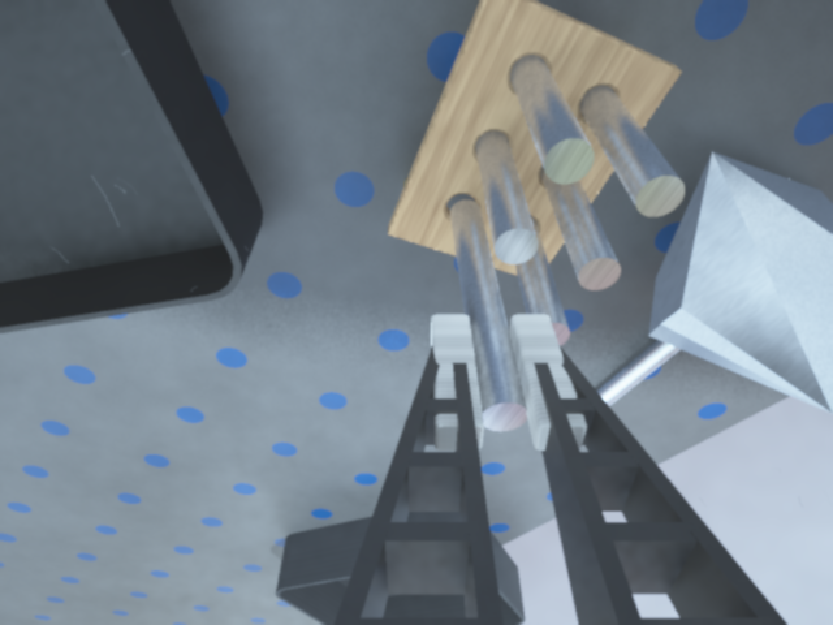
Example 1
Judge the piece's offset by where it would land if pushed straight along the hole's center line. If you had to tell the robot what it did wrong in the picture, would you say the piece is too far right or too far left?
I'd say it's too far right.
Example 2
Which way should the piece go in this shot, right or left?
It should go left.
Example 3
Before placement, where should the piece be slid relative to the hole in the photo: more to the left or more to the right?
It should be slid more to the left.
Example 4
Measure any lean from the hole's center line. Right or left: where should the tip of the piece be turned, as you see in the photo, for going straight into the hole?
right
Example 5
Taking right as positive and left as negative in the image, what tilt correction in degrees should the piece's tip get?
1.9°
